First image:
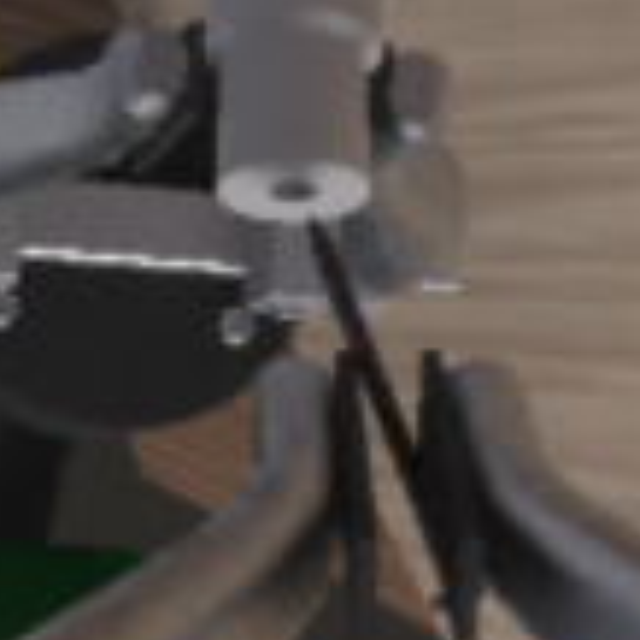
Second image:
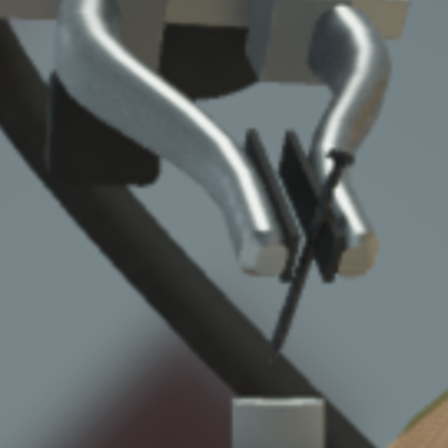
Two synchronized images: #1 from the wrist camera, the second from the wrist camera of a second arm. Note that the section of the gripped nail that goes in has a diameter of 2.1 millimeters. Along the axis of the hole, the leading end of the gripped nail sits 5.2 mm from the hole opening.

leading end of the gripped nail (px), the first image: (309, 213)
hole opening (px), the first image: (293, 191)
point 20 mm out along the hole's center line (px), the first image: (294, 413)
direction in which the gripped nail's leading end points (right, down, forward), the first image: [-0.33, -0.89, 0.31]
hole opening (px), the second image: (278, 401)
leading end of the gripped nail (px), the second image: (270, 363)
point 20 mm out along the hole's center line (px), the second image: (277, 262)
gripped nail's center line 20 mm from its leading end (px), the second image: (312, 239)
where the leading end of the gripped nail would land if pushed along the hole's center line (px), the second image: (270, 397)
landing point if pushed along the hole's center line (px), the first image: (308, 155)

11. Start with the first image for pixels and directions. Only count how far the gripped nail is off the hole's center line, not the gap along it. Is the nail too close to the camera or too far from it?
Too close

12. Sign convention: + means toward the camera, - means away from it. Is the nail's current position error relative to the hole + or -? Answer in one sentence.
The error is +.

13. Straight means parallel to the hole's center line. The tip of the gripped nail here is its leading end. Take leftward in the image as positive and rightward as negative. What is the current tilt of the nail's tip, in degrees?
20°

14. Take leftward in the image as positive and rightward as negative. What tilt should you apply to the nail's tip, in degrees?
-20°

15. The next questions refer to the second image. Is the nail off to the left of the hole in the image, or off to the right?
It's off to the left.
